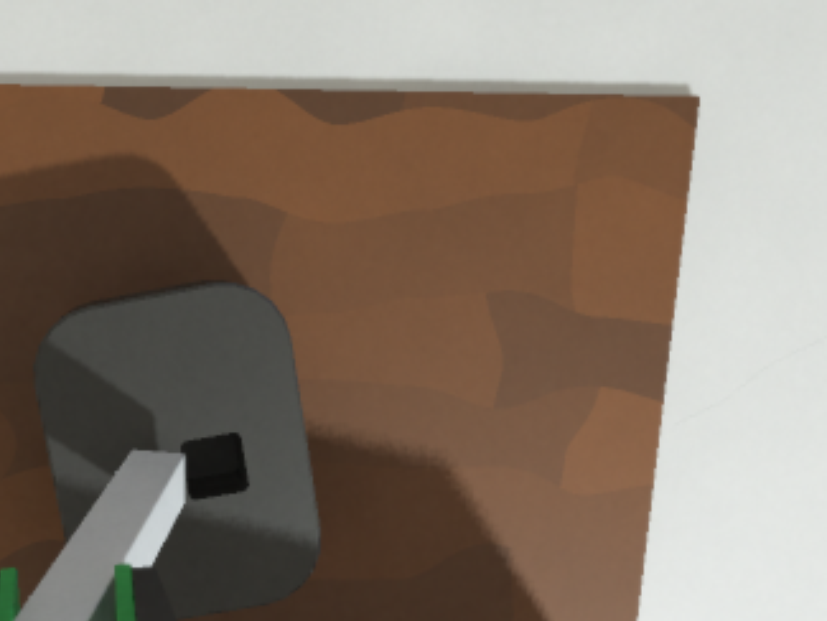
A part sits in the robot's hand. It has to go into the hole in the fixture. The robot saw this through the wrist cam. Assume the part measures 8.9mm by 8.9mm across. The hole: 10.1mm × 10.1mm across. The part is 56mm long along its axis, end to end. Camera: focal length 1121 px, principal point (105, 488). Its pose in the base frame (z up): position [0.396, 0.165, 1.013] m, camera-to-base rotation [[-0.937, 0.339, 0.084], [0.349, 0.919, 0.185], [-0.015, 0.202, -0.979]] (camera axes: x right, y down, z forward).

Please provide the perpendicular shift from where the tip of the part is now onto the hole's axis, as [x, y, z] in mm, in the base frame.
[-9.2, 2.5, 0.0]
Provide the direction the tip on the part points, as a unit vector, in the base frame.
[-0.32, -0.11, -0.94]
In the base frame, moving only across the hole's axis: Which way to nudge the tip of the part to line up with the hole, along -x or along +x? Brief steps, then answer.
Move right ≈ 9.5 mm, along [-0.94, 0.35, 0.00]
Move toward the bottom of the picture ≈ -0.9 mm, along [0.35, 0.94, 0.00]
x: 9.5 × -0.94 + -0.9 × 0.35 = -9.2 mm
=> -x
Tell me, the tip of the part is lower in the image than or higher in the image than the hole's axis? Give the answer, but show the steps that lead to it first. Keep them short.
Tip at (157, 477), hole at (214, 466)
Gap along the axis ≈ 4.5 mm
Pushed straight in, it lands at (157, 471)
Its miss has a component of 5.5 px toward the bottom of the picture
Scale that way ≈ 5.95 px/mm
Offset = 5.5 / 5.95 = 0.9 mm
=> lower
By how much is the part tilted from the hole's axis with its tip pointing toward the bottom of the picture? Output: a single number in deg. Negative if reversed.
-12
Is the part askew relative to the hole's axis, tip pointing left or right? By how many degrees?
right, 15°
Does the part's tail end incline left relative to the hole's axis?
yes
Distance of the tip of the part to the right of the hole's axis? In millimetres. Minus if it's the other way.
-9.5
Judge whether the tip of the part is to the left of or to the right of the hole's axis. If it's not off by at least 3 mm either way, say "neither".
left
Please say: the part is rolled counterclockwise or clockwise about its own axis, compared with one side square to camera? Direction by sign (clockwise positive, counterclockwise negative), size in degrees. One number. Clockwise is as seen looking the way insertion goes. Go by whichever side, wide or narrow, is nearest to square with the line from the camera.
-29
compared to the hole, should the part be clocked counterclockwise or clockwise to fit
counterclockwise
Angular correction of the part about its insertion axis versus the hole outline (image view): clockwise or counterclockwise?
counterclockwise
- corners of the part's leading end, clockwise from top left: (130, 449), (184, 453), (184, 504), (131, 499)
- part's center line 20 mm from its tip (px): (125, 530)
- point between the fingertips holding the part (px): (67, 600)
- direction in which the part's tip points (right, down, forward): [0.28, -0.40, 0.88]
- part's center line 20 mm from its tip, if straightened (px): (162, 503)
